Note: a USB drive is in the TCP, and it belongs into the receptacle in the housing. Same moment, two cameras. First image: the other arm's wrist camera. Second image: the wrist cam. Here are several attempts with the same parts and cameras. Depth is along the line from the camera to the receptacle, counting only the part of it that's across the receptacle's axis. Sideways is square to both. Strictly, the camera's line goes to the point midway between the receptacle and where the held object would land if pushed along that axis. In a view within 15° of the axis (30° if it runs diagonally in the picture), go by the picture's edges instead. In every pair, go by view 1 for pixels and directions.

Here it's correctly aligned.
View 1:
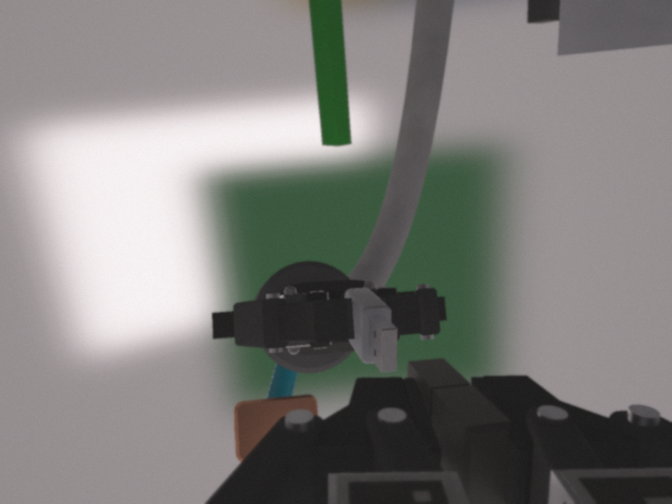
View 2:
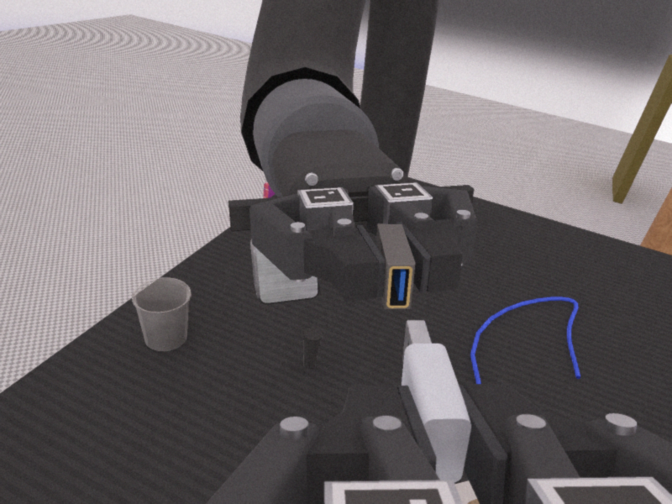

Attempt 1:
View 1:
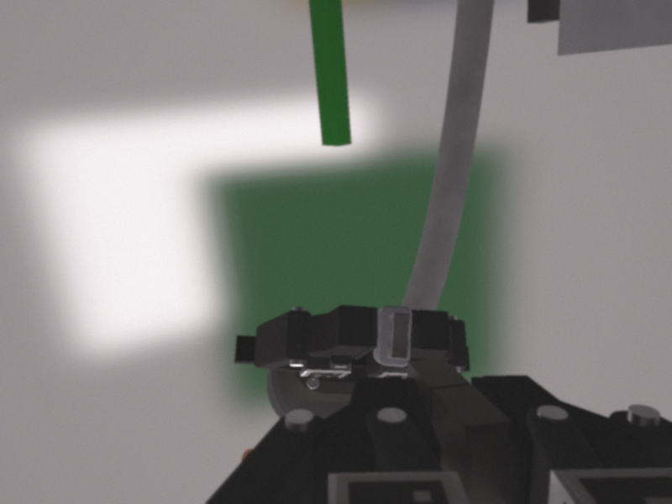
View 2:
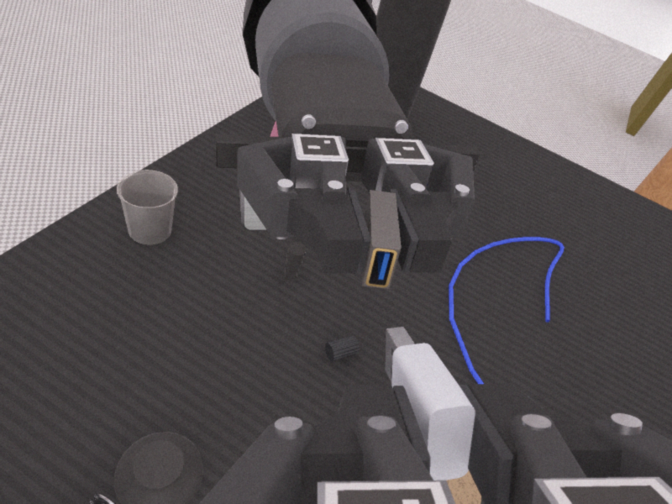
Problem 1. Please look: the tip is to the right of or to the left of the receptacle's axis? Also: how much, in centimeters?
0.48 cm right

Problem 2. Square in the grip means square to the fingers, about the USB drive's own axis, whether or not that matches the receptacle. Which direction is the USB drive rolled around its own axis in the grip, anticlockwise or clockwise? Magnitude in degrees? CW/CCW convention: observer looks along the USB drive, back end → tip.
1 deg anticlockwise

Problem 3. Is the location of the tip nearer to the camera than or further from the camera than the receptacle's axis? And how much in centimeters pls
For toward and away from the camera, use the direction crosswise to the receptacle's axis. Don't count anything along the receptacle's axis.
0.08 cm nearer

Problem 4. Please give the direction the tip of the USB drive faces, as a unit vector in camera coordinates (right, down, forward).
[0.00, -0.15, -0.99]

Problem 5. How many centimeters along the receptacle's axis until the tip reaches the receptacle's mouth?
2.51 cm
